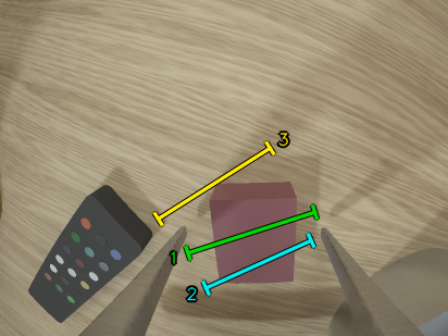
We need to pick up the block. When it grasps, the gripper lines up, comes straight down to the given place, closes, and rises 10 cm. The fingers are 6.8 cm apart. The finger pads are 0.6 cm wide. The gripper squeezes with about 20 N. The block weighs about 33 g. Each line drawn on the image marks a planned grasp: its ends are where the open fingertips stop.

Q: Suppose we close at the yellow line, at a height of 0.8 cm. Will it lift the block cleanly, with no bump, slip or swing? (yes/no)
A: no
